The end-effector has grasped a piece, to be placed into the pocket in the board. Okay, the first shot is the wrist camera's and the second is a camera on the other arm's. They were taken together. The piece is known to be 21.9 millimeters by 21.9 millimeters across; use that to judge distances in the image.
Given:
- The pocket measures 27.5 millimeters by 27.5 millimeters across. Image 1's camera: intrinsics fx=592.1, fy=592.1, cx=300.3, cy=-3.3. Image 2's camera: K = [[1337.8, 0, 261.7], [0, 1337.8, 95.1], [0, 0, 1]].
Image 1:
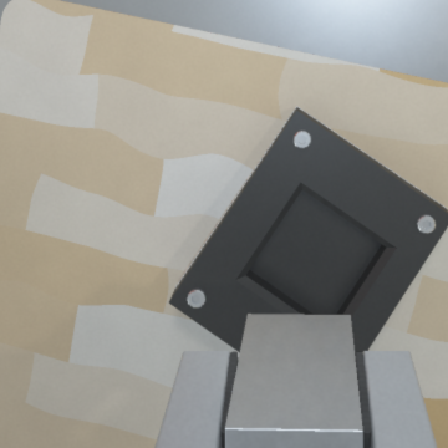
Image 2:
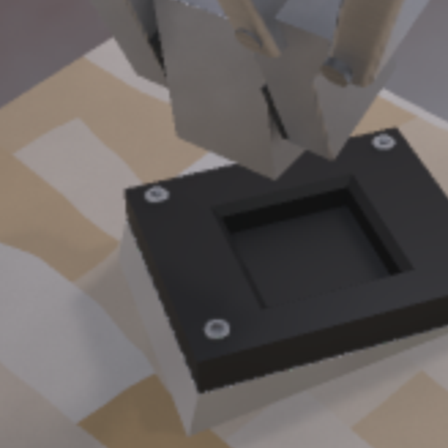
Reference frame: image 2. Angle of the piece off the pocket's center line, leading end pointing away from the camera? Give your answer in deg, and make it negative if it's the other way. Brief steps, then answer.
Leading end at [261, 123]
10 mm back along its center line: [256, 80]
If it were straight, that would be at [261, 78]
The difference has a component of 2.1 px nearer to the camera
At about 3.28 px/mm, that's 2.1 / 3.28 = 0.6 mm
Its rear end leans asin(0.6 / 10) = 3° that way, so its leading end points further from the camera
Answer: 3
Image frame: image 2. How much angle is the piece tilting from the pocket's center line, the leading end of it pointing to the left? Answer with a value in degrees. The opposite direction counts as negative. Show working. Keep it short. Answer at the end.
Leading end at [261, 123]
10 mm back along its center line: [256, 80]
If it were straight, that would be at [261, 78]
The difference has a component of 4.2 px to the left
At about 5.7 px/mm, that's 4.2 / 5.7 = 0.7 mm
Its rear end leans asin(0.7 / 10) = 4° that way, so its leading end points to the right
Answer: -4
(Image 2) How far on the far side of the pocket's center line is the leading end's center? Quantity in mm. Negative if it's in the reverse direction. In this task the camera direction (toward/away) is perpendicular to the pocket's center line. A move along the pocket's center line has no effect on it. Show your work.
Image 2: leading end at [261, 123], pocket at [309, 237]
Image 1: leading end at [299, 364], pocket at [316, 264]
Let g be the gap along the axis, d the offset away from image 2's camera, and s the offset to the right in image 2
s ≈ -8.9 mm
In image 2 it looks 20.2 mm out along the axis: 0.75 g + 0.67 d + 0.02 s = 20.2
In image 1 it looks 19.3 mm out along the axis: 0.36 g - 0.79 d - 0.49 s = 19.3
Solving: g = 31.3 mm, d = -4.6 mm
Answer: -4.6
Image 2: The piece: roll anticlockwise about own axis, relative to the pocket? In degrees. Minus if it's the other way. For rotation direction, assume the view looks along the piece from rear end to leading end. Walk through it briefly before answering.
Across its leading end, its midline runs from [214, 103] to [311, 144]
Matched to the pocket, that would run from [242, 88] to [283, 160]
So it's rolled about 34° anticlockwise
Answer: 34
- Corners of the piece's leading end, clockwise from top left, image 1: [247, 313], [350, 314], [350, 415], [248, 413]
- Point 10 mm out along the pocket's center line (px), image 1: [317, 279]
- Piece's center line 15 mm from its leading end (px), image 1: [297, 416]
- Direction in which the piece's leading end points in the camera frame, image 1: [0.02, -0.04, 1.00]
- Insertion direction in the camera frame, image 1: [0.00, 0.06, 1.00]
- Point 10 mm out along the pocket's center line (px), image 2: [309, 198]
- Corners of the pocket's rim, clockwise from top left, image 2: [221, 210], [347, 180], [402, 265], [267, 301]
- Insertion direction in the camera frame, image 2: [0.01, 0.81, 0.58]
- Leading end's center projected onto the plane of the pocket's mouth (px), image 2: [263, 253]
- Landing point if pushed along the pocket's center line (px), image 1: [299, 298]
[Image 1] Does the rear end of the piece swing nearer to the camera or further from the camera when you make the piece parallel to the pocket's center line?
Nearer
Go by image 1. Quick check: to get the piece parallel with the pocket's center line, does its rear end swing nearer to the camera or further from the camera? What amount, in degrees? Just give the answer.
5° nearer
